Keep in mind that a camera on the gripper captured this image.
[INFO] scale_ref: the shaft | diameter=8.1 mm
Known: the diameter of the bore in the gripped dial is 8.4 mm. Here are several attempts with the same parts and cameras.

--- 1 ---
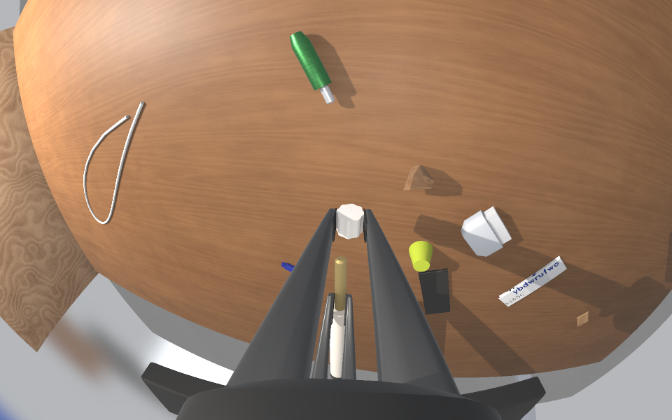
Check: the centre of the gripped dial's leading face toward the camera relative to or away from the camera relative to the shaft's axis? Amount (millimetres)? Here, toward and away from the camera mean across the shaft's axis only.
Away, 0.7 mm
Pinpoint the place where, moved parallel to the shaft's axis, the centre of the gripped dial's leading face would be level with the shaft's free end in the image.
(348,258)
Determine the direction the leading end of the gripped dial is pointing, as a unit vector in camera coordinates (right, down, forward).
[-0.01, 0.79, 0.62]

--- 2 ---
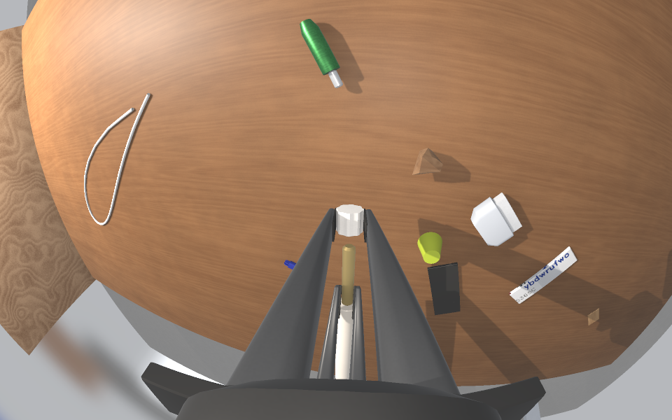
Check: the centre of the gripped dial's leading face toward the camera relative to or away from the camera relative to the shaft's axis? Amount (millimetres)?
0.0 mm
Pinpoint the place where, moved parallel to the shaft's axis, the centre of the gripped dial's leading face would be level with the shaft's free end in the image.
(349,245)
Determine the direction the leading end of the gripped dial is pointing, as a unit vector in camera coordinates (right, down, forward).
[0.00, 0.94, 0.35]
